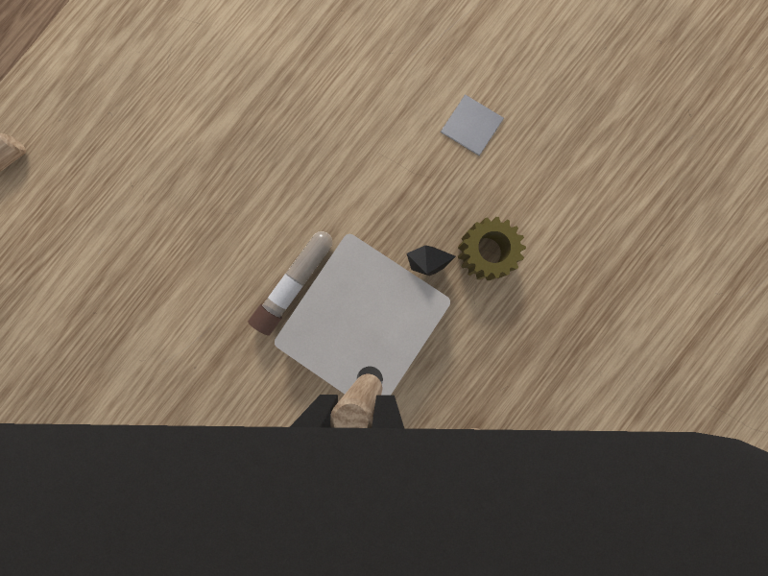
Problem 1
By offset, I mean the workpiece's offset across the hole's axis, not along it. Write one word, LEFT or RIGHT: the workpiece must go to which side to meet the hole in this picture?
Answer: LEFT

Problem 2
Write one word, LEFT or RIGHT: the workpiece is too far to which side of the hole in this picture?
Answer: RIGHT

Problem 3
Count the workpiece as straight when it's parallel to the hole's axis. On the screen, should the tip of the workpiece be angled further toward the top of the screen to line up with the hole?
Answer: Yes

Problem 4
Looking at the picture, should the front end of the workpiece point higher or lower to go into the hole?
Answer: higher

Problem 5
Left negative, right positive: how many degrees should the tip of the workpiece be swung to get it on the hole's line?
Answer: -1.5°

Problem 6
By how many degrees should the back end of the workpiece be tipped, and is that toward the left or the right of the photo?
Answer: 1.5°, toward the right.

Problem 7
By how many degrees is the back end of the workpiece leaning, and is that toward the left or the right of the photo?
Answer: 1.5°, toward the left.
